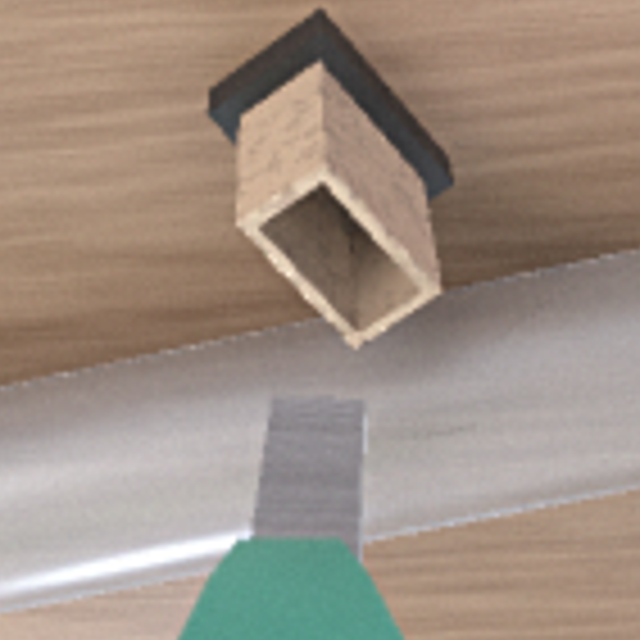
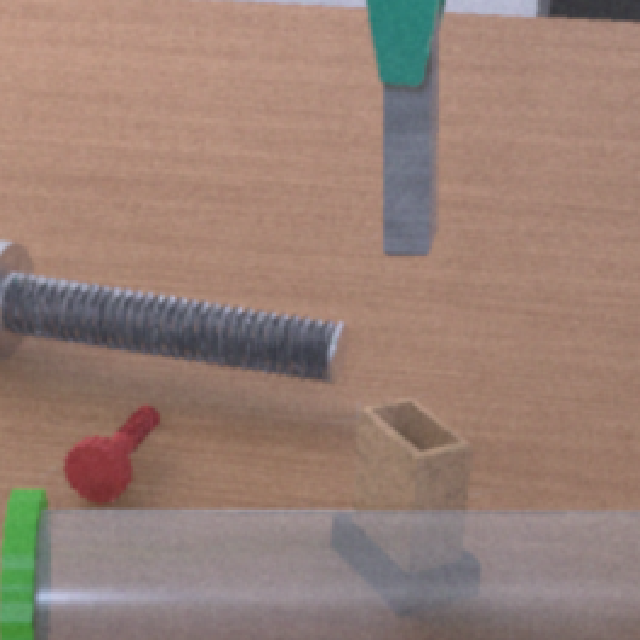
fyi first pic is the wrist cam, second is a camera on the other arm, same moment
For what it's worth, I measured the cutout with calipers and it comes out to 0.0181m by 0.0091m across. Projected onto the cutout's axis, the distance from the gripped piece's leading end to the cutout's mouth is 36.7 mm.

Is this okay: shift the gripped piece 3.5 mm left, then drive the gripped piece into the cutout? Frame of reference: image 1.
Not yet. That move goes the wrong way. Tilt the gripped piece's back end 4° right and 7° away from the camera, pivoting on its tip. Turn it 38° counterclockwise, as seen from its back end. Move the gripped piece 3.5 mm right. Then push it straight in.
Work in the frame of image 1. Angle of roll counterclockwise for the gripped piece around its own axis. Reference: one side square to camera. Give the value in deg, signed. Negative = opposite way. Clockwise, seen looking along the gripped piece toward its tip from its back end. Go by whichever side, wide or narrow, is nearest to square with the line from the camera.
4
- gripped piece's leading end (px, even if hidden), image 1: (318,476)
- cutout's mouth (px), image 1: (340,260)
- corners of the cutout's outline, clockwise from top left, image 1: (256,227), (322,181), (423,292), (357,334)
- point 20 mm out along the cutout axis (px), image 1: (349,367)
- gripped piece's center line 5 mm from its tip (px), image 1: (315,508)
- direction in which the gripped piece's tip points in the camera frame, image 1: [0.09, -0.38, 0.92]
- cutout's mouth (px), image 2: (414,425)
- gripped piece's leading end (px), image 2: (410,245)
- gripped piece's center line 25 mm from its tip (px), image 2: (411,107)
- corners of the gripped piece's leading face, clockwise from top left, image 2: (397,234), (432,235), (424,256), (388,255)
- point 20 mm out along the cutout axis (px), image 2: (422,330)
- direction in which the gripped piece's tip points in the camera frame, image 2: [0.03, 0.95, 0.30]
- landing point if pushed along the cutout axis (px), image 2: (396,423)
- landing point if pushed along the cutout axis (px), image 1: (309,260)
